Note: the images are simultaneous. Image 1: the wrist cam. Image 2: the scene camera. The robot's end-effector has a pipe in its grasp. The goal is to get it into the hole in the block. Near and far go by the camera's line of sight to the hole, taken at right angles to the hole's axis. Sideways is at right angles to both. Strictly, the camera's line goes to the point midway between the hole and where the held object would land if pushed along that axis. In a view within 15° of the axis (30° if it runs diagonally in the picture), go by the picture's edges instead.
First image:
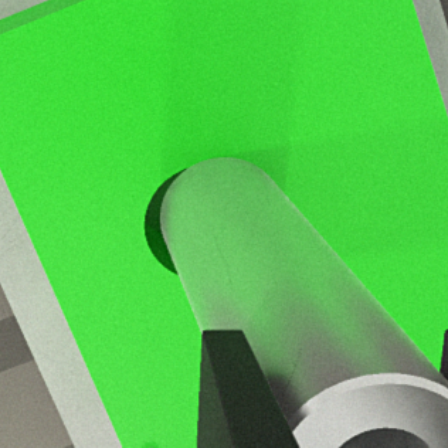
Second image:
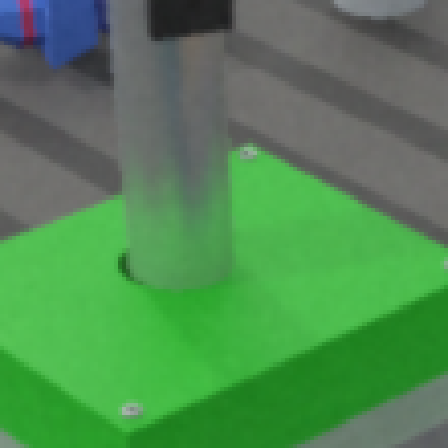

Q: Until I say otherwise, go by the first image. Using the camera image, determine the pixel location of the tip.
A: (221, 215)
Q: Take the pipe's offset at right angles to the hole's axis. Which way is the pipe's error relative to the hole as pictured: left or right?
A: Right
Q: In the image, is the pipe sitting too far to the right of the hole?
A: Yes
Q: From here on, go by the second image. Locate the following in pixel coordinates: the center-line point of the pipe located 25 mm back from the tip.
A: (176, 176)
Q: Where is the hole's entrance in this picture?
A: (171, 261)
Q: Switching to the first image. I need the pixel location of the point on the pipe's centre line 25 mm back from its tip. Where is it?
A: (250, 264)
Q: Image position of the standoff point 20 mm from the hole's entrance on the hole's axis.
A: (226, 261)
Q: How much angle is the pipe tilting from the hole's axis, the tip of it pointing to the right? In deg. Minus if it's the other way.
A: 0
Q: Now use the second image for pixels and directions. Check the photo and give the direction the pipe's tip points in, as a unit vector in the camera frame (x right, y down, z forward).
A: [0.00, 0.80, 0.60]
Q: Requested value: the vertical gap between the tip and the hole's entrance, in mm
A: 0.6
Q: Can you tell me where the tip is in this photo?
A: (182, 263)
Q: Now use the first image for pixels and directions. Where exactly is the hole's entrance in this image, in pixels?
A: (205, 223)
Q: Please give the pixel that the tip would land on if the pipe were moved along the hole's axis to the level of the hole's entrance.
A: (220, 214)
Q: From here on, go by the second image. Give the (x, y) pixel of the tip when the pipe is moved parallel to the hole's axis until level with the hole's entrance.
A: (182, 265)
